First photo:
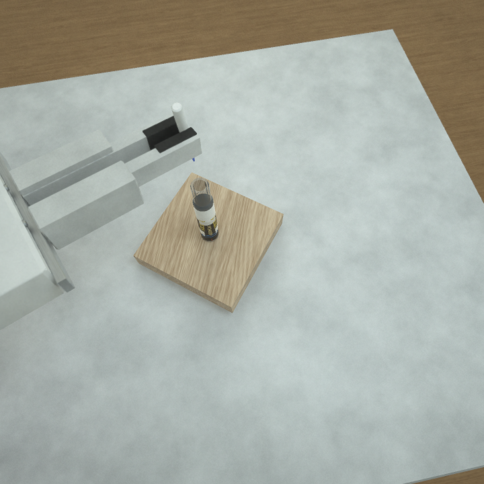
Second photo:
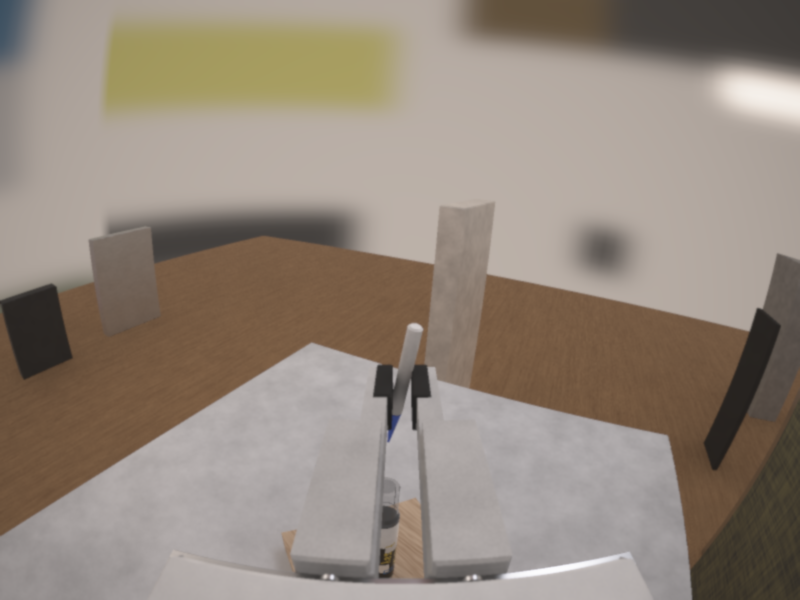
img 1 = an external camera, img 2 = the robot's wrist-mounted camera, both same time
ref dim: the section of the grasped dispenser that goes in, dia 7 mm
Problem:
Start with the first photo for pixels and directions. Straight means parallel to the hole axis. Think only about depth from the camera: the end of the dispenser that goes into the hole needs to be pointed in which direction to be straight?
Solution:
Toward the camera
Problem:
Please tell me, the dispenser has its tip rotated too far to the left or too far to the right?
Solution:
Too far to the right.
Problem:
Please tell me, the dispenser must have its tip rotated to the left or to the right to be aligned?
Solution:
To the left.
